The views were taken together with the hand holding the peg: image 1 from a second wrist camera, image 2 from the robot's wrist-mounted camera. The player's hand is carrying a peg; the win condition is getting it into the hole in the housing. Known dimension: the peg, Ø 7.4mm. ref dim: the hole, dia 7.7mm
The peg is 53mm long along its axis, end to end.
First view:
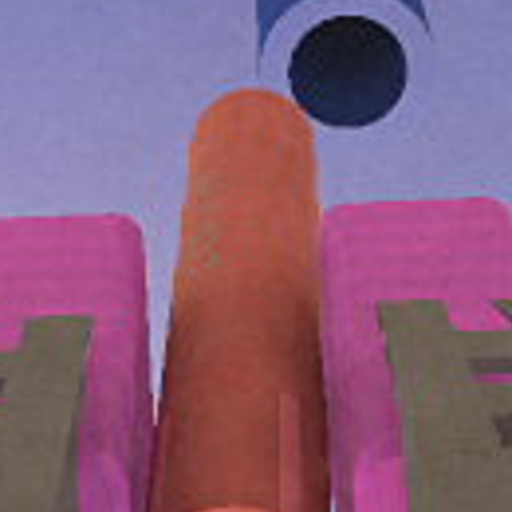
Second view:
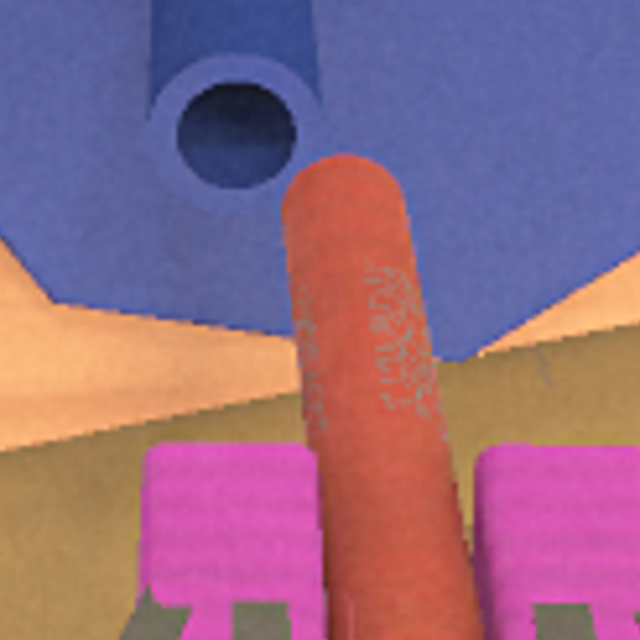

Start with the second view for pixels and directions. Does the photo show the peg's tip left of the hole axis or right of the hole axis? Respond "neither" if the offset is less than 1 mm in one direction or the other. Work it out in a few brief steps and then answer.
Leading end at (343, 210), hole at (236, 135)
Gap along the axis ≈ 11.7 mm
Pushed straight in, it lands at (333, 127)
Its miss has a component of 97.6 px right
Scale that way ≈ 15.65 px/mm
Offset = 97.6 / 15.65 = 6.2 mm
=> right
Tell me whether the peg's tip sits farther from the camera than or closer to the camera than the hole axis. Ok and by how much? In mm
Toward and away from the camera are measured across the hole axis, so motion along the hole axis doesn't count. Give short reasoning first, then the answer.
The second view: leading end at (343, 210), hole at (236, 135)
The first view: leading end at (252, 148), hole at (348, 72)
Let g be the gap along the axis, d the offset away from the second view's camera, and s the offset to the right in the second view
s ≈ 6.2 mm
In the second view it looks 4.7 mm out along the axis: 0.42 g + 0.91 d - 0.03 s = 4.7
In the first view it looks 3.6 mm out along the axis: 0.33 g - 0.94 d - 0.05 s = 3.6
Solving: g = 11.7 mm, d = 0.0 mm
=> 0.0 mm
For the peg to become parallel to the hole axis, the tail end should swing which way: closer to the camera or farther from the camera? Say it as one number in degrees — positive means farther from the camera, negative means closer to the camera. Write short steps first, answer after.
If it were straight, the peg would be seen about 27° from end-on
It's seen about 29° from end-on
Its tail end leans 29 - 27 = 2° farther from the camera, so its leading end points closer to the camera
=> -2
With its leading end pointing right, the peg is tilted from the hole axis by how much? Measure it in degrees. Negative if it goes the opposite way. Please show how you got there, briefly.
Leading end at (343, 210)
30 mm back along its center line: (384, 495)
If it were straight, that would be at (372, 474)
The difference has a component of 10.3 px right
At about 19.65 px/mm, that's 10.3 / 19.65 = 0.5 mm
Its tail end leans asin(0.5 / 30) = 1° that way, so its leading end points left
=> -1
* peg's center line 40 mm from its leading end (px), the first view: (241, 444)
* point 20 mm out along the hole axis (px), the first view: (365, 188)
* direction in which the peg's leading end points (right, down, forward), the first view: [0.04, -0.35, 0.94]
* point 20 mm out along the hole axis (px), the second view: (242, 283)
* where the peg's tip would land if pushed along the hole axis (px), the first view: (251, 83)
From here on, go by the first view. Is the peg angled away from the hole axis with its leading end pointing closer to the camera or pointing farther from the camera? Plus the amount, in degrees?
farther, 2°
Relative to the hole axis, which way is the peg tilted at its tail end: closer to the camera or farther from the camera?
closer
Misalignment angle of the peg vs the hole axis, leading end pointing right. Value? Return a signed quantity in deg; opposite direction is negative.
+1
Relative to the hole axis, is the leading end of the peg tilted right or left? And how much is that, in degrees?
right, 1°
